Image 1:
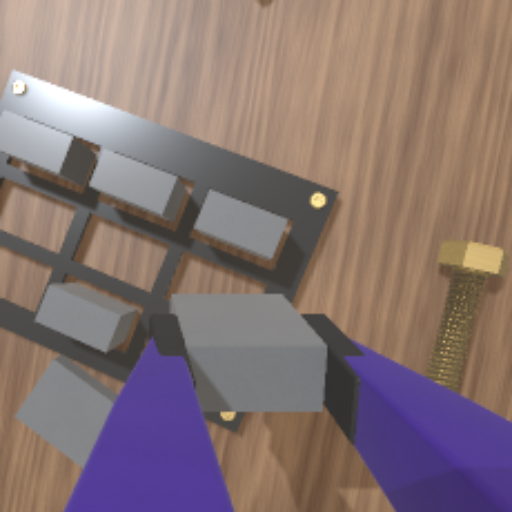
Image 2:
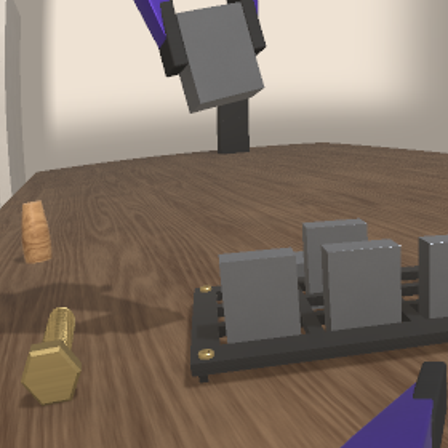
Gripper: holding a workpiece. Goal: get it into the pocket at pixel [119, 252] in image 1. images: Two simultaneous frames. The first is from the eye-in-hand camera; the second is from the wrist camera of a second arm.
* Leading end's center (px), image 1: [225, 320]
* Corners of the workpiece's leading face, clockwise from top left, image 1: [170, 294], [282, 294], [278, 346], [169, 346]
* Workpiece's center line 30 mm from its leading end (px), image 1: [249, 368]
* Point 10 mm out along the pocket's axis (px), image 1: [114, 251]
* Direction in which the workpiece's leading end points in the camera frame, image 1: [0.00, -0.24, 0.97]
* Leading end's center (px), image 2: [227, 100]
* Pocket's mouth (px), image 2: [348, 299]
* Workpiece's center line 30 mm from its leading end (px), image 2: [206, 27]
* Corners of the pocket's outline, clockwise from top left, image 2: [305, 297], [380, 289], [392, 302], [313, 311]
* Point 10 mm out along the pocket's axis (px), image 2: [347, 276]
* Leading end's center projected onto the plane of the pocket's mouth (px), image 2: [239, 310]
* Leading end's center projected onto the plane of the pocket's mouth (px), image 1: [231, 304]

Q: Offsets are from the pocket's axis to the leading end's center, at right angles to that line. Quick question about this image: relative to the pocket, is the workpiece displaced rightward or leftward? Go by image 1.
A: It's displaced rightward.

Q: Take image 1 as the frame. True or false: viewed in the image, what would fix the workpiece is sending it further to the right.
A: False

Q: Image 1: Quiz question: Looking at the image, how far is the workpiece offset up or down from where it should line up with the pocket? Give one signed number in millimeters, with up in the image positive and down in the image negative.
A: -19 mm

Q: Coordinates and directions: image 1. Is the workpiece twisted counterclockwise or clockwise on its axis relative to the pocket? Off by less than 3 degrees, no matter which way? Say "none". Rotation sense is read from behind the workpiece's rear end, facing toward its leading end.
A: Counterclockwise

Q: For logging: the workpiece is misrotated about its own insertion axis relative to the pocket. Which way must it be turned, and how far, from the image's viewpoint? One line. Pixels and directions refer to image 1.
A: clockwise 21 degrees

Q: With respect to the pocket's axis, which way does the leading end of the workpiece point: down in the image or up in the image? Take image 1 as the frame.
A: Up
